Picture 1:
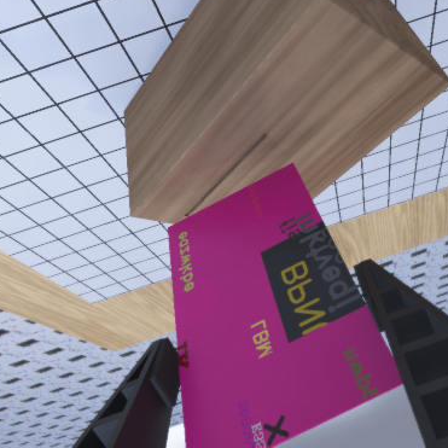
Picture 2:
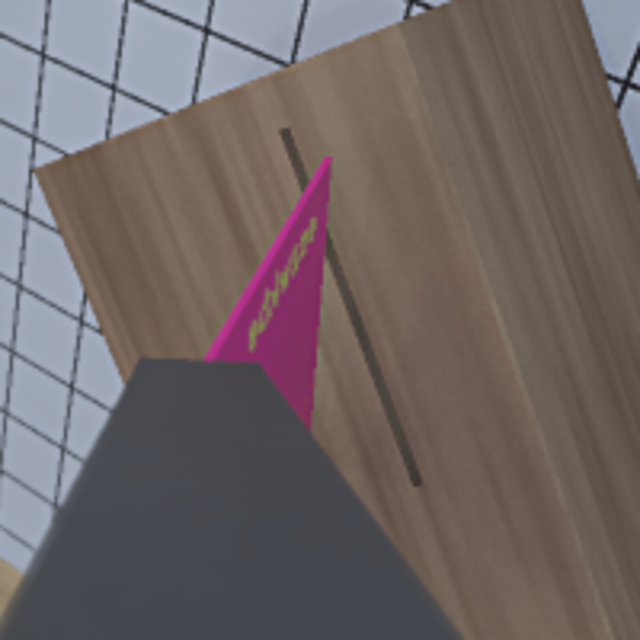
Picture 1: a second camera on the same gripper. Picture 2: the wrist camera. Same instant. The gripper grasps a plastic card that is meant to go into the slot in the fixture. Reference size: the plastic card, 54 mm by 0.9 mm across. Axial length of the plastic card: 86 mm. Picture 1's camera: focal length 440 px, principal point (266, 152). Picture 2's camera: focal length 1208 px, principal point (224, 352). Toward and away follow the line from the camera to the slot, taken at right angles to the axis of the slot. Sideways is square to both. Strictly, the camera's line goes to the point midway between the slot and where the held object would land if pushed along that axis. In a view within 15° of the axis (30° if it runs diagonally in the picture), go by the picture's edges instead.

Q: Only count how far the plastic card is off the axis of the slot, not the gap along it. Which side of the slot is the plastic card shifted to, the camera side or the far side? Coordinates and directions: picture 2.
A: The far side, 1.6 mm.

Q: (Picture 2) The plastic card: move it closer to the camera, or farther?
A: Closer

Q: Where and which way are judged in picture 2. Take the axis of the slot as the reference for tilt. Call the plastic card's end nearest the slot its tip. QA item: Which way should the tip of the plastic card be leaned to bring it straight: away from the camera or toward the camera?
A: The tip should be leaned 5° toward the camera.

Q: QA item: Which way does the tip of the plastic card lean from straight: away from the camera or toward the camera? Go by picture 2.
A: The tip leans 5° away from the camera.

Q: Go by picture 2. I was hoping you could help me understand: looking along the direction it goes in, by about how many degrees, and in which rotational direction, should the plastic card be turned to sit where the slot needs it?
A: 31° counterclockwise

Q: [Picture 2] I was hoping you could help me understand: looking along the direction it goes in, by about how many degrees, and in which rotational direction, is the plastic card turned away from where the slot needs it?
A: 31° clockwise

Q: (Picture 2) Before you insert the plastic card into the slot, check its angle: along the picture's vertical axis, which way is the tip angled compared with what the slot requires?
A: Up

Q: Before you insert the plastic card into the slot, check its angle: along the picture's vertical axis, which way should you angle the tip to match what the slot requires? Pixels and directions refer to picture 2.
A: Down

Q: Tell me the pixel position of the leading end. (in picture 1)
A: (230, 195)

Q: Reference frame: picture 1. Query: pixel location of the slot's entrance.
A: (223, 178)

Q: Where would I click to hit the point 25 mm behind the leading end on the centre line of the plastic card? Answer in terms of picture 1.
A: (243, 241)

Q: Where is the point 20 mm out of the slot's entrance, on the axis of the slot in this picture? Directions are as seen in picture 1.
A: (233, 222)

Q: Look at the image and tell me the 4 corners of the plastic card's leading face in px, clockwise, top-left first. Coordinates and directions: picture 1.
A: (170, 225), (289, 163), (290, 165), (171, 227)

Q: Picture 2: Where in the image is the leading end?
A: (315, 334)

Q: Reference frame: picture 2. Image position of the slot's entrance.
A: (353, 312)

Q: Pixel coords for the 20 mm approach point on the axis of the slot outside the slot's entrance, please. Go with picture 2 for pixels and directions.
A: (278, 368)

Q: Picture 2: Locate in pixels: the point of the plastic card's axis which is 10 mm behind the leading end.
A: (295, 375)

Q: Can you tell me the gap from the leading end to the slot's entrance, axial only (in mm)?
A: 7.6

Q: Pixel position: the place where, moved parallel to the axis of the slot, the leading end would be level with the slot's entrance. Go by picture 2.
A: (342, 314)

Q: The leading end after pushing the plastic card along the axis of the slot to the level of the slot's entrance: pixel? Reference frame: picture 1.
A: (226, 179)
